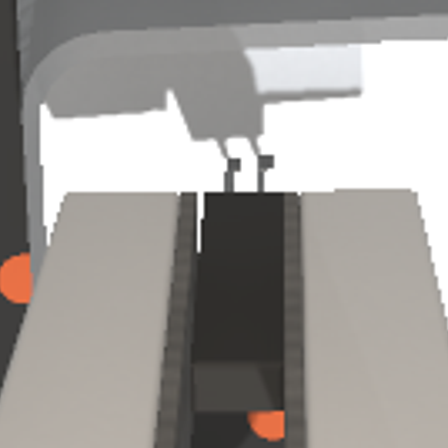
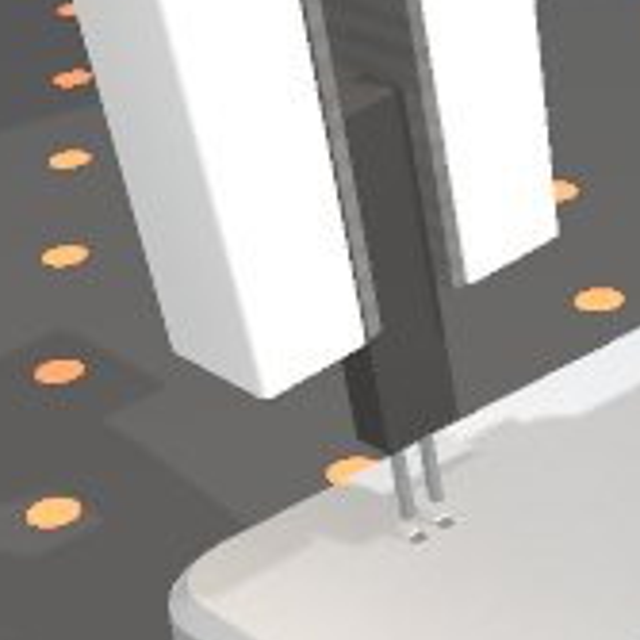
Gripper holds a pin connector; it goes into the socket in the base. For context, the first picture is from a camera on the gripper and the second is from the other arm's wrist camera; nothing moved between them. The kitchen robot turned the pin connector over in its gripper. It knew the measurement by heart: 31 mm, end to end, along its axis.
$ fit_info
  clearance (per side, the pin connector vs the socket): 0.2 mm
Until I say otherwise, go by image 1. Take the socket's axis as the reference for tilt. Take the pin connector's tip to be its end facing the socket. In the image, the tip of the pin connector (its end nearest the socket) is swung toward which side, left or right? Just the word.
right
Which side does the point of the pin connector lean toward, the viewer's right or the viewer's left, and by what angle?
The viewer's right, 5°
